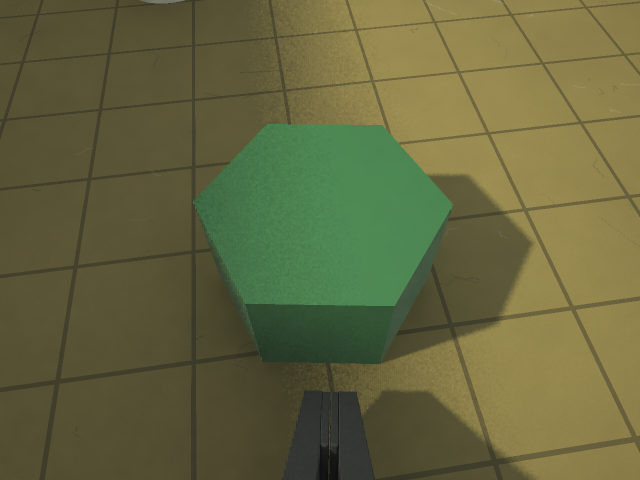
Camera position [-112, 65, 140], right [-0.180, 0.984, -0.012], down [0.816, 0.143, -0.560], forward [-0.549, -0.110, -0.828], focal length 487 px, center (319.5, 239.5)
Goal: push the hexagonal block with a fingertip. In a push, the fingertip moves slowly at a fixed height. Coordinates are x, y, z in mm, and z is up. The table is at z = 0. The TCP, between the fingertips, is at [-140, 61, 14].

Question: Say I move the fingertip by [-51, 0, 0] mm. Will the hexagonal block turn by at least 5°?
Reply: Yes

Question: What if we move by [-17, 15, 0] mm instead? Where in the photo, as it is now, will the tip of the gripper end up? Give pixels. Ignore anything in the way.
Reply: [396, 373]

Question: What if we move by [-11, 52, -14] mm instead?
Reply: [525, 435]

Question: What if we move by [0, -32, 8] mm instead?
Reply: [196, 396]

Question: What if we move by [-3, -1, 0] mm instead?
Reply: [328, 415]
